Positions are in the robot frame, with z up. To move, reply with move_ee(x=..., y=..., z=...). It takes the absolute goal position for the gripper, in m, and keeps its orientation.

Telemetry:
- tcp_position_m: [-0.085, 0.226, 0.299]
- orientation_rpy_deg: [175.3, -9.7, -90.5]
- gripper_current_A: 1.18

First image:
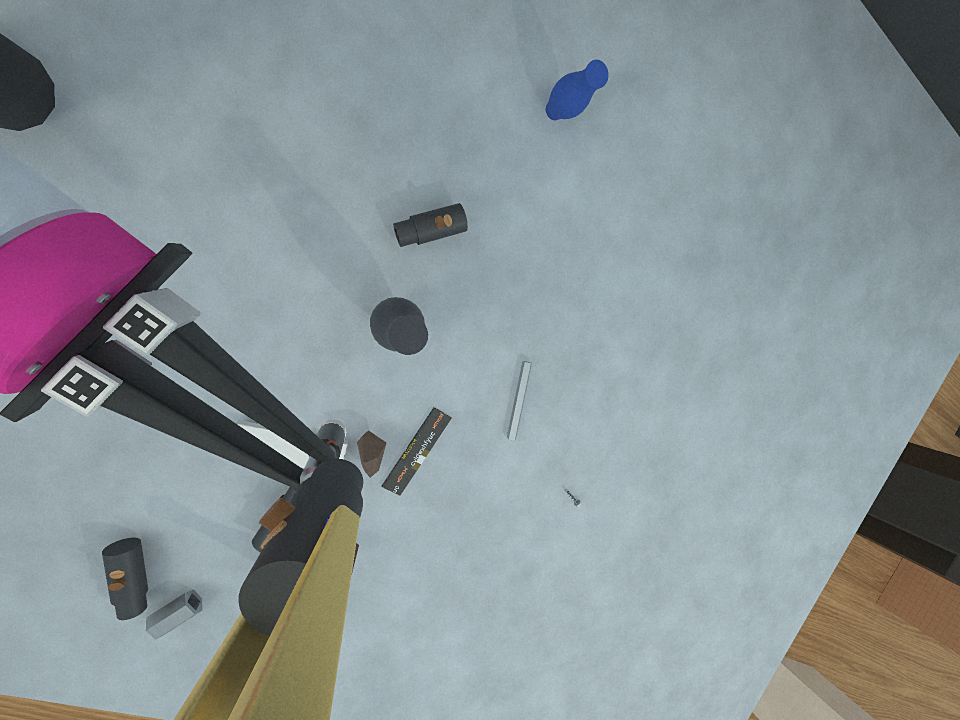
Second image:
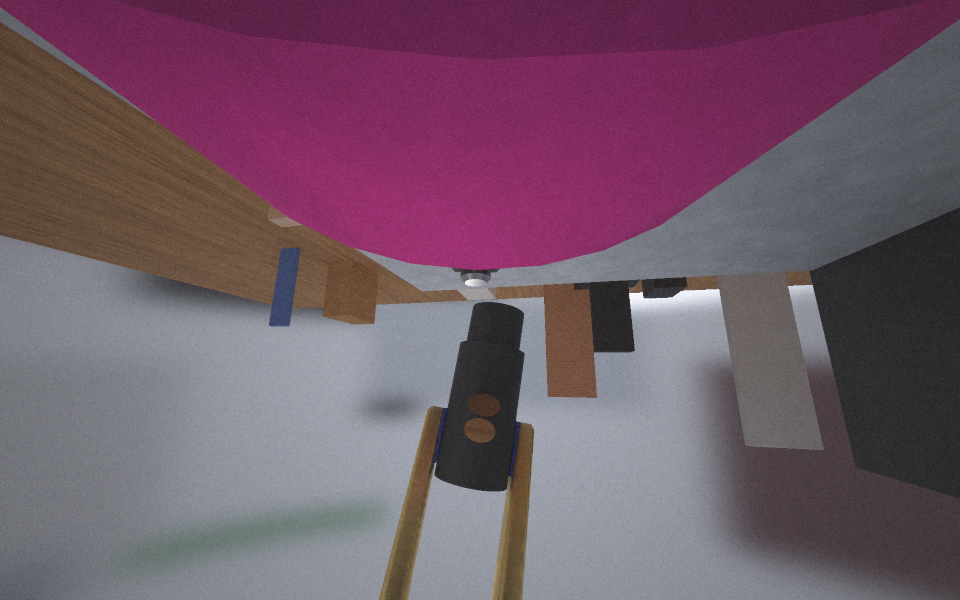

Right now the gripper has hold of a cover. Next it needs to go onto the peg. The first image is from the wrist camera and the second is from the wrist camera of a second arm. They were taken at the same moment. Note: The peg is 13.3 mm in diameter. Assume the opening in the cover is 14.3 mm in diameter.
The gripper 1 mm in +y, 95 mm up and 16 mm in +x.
move_ee(x=-0.069, y=0.227, z=0.394)
